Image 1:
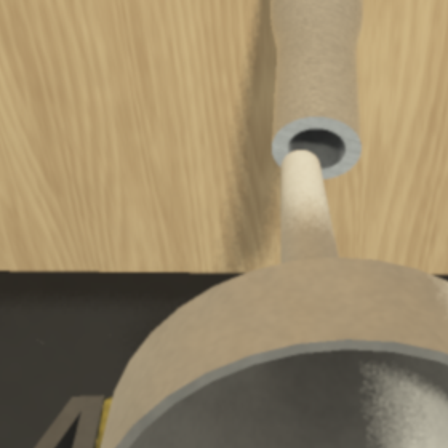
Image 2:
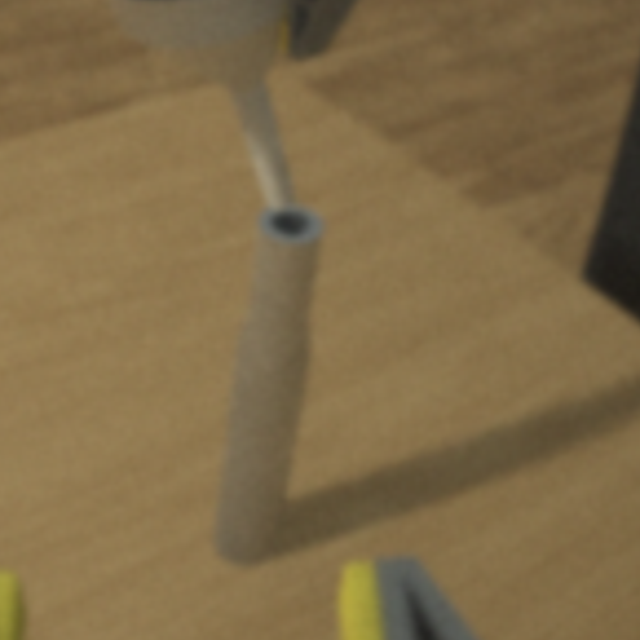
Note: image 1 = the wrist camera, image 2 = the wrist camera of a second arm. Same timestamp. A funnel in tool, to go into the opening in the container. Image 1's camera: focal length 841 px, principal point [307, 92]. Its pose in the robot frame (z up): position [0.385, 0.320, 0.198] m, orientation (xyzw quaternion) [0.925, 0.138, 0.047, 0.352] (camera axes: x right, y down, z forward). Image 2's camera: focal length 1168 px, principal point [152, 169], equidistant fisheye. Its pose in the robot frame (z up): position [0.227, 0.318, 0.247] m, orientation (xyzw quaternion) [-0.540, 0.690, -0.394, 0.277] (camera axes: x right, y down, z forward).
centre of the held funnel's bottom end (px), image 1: [300, 168]
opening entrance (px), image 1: [316, 149]
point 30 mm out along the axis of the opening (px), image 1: [316, 314]
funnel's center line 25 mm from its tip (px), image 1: [309, 262]
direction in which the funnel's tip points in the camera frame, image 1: [-0.05, -0.36, 0.93]
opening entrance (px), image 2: [291, 223]
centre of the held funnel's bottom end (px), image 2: [281, 199]
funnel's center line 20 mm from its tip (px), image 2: [259, 126]
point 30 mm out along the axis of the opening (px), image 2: [307, 100]
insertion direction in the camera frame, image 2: [-0.04, 0.84, 0.54]
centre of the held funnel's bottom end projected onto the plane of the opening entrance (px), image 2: [277, 236]
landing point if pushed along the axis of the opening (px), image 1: [301, 123]

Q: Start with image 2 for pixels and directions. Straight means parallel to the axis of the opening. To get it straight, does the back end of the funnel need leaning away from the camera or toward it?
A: Away from the camera

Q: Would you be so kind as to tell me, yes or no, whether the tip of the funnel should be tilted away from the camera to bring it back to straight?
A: No

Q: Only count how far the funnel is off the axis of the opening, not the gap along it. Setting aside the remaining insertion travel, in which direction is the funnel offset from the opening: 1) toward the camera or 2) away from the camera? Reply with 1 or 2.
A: 1

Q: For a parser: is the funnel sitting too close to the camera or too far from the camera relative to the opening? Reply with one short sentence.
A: It is too close to the camera.

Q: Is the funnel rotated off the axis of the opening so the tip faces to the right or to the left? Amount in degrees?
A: 18° right

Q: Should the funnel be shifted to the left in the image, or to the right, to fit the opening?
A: It should be shifted to the right.

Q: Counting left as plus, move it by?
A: -2.6 mm

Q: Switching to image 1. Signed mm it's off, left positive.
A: 2.4 mm

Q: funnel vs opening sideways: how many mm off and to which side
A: 2.4 mm, left
